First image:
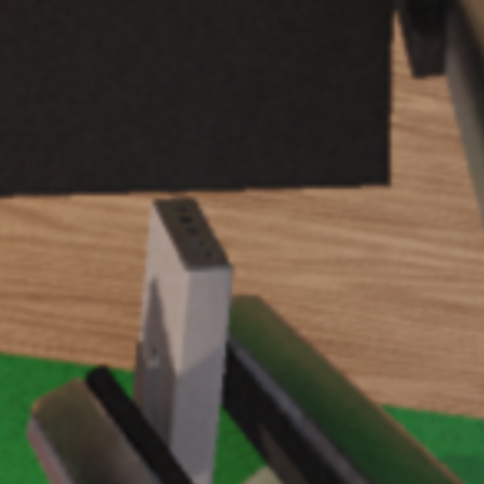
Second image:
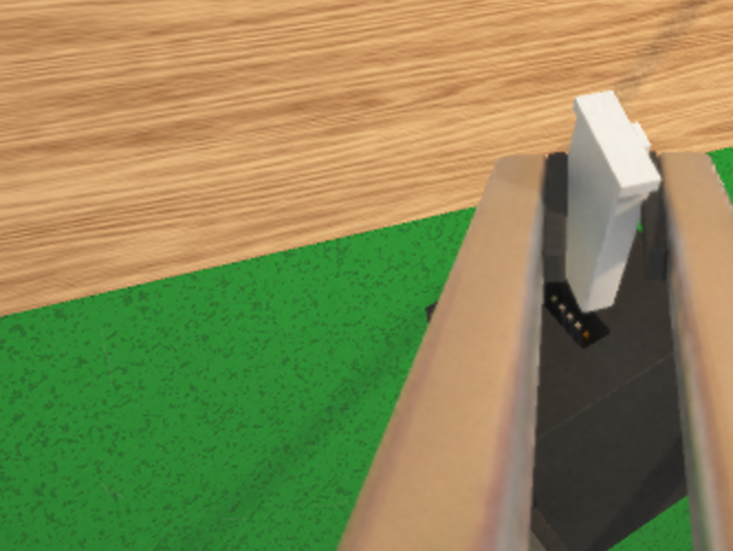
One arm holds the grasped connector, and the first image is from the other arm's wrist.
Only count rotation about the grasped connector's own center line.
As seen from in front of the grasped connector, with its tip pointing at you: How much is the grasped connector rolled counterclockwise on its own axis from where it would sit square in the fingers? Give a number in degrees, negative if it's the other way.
-22
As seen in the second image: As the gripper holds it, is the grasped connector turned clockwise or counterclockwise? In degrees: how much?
Counterclockwise, 22°
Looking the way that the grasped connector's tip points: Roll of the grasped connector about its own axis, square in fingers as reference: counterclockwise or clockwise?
Counterclockwise
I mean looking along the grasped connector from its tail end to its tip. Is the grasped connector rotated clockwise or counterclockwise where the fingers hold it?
Counterclockwise
